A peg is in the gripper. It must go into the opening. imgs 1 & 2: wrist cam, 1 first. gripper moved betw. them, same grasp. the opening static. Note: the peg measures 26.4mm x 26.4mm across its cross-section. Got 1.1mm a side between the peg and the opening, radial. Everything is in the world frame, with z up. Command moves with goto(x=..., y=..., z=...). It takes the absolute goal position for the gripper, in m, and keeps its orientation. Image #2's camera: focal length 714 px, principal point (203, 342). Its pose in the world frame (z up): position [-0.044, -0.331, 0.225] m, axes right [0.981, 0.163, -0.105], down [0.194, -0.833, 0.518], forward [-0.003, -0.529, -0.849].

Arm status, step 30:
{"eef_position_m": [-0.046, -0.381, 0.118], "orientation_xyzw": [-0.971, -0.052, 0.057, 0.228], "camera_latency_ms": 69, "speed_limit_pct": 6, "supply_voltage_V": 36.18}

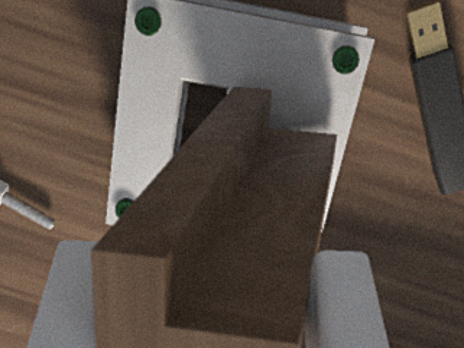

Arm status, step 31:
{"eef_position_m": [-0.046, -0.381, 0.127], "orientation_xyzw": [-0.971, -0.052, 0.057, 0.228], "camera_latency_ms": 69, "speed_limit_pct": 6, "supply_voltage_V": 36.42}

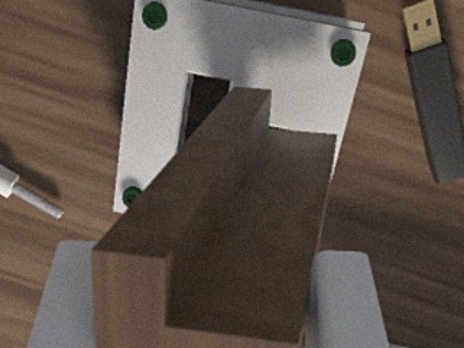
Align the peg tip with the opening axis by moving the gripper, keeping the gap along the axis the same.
goto(x=-0.059, y=-0.385, z=0.127)
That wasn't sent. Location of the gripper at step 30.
[-0.046, -0.381, 0.118]
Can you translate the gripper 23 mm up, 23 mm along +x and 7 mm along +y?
goto(x=-0.023, y=-0.374, z=0.150)
